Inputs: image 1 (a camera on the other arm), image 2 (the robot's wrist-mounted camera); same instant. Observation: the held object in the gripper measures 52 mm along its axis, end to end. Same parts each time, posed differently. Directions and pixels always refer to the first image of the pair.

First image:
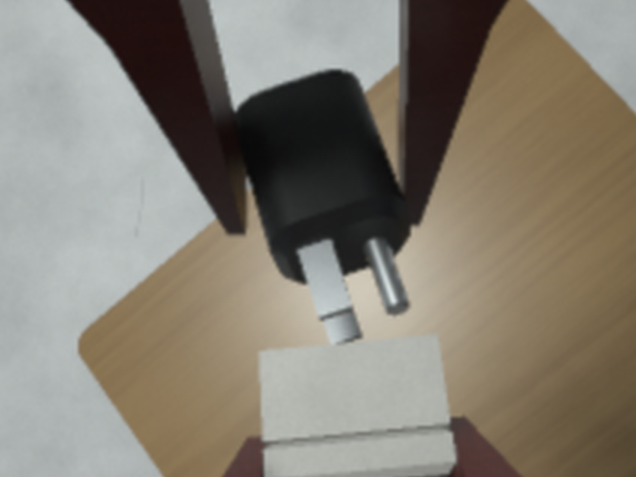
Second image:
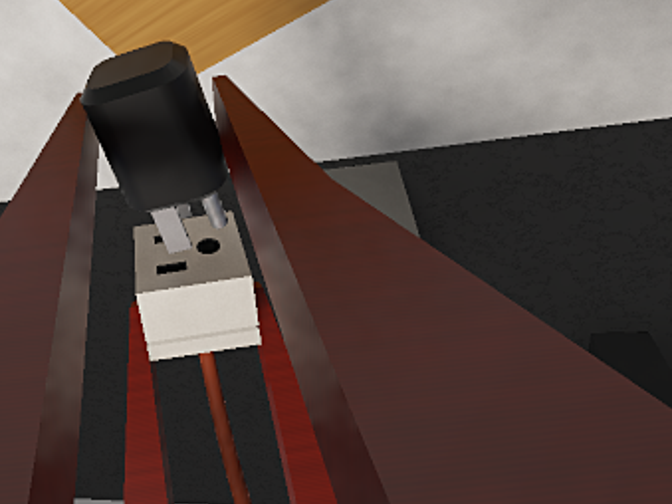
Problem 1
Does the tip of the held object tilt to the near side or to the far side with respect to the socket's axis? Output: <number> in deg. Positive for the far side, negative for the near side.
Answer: 1
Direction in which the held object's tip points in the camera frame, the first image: [0.28, 0.86, -0.42]
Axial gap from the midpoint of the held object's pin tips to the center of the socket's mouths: 9.0 mm

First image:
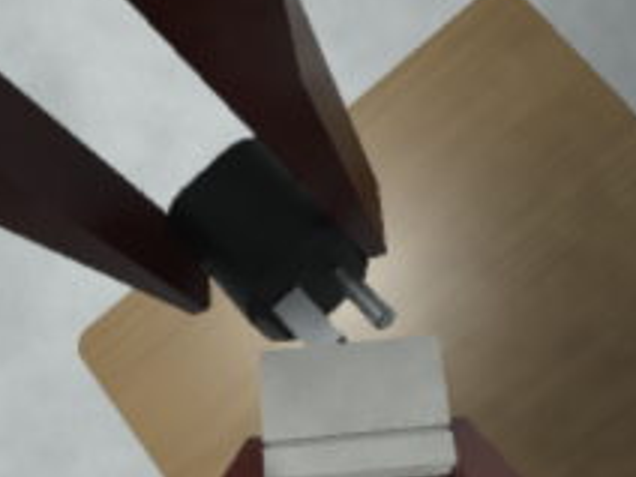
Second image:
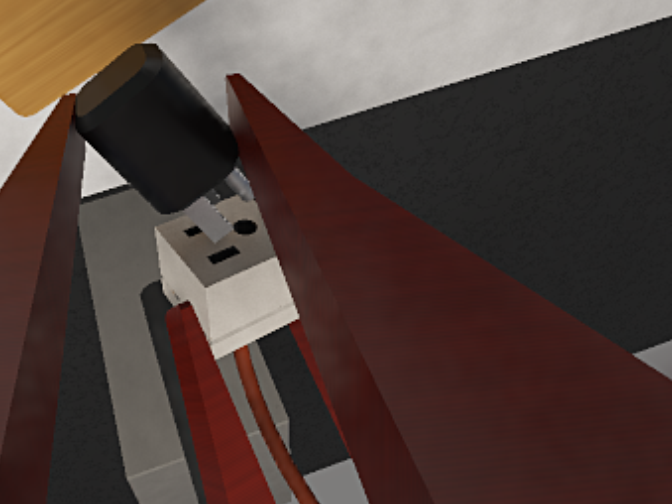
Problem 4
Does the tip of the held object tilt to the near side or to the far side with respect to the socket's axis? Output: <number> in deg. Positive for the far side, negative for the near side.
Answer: -9
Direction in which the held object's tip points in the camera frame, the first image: [0.59, 0.64, -0.49]
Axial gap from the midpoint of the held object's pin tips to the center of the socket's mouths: 6.7 mm

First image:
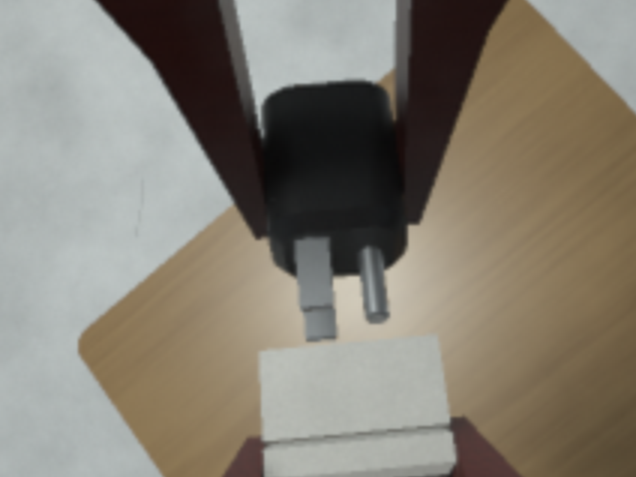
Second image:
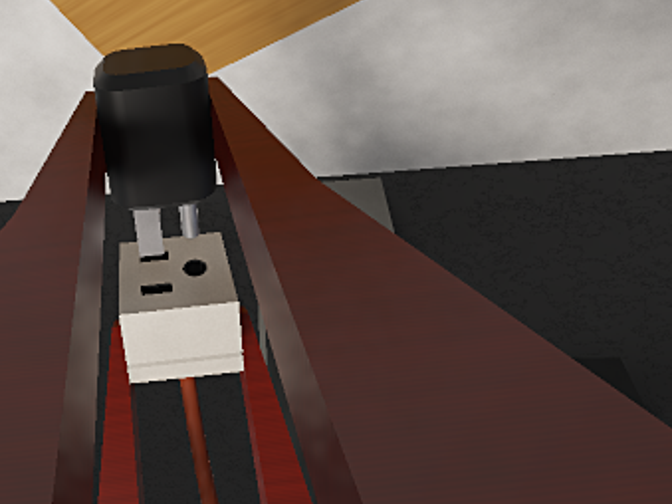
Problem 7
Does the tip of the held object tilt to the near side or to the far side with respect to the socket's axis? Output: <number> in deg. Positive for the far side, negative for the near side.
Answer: 0
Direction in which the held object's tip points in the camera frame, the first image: [0.09, 0.89, -0.44]
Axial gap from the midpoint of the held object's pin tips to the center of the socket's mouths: 10.9 mm

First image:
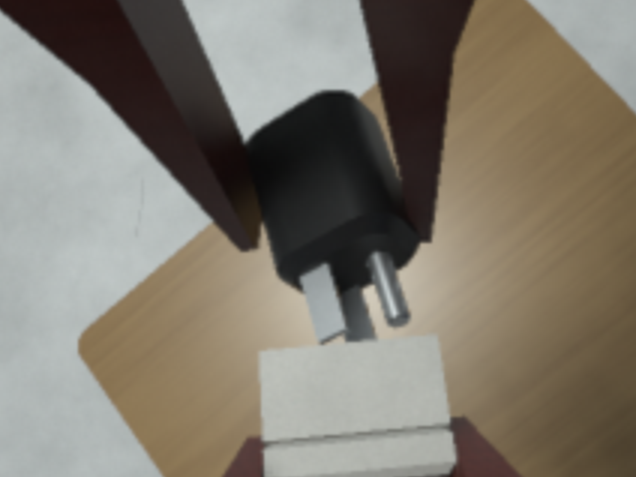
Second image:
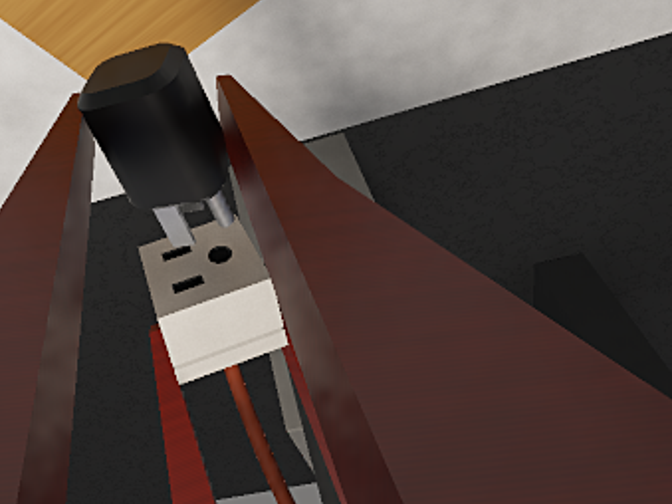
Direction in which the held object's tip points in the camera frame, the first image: [0.26, 0.86, -0.43]
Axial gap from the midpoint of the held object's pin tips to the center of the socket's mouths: 8.8 mm
